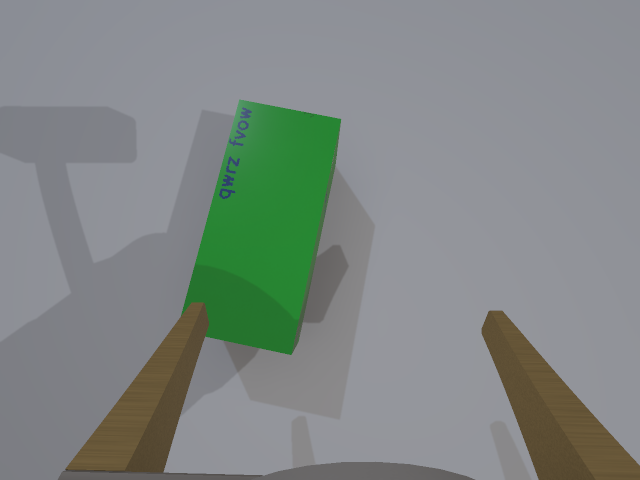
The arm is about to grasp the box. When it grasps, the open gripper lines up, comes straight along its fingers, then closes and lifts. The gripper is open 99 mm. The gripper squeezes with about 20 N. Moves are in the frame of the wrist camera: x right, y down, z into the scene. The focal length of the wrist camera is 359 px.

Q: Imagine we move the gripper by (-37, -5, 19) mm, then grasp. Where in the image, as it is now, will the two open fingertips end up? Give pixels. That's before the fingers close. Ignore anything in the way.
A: (130, 290) and (372, 296)

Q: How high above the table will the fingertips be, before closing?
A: 61 mm

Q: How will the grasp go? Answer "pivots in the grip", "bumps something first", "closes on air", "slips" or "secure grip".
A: closes on air

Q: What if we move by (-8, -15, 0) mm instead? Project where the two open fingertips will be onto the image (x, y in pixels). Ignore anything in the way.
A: (183, 270) and (461, 278)

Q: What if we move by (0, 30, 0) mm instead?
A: (206, 398) and (484, 405)

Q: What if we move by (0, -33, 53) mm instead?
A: (239, 226) and (436, 231)

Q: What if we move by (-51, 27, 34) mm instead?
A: (117, 356) and (337, 362)

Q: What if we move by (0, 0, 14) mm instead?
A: (217, 305) and (469, 312)

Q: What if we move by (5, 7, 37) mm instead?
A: (243, 311) and (458, 317)
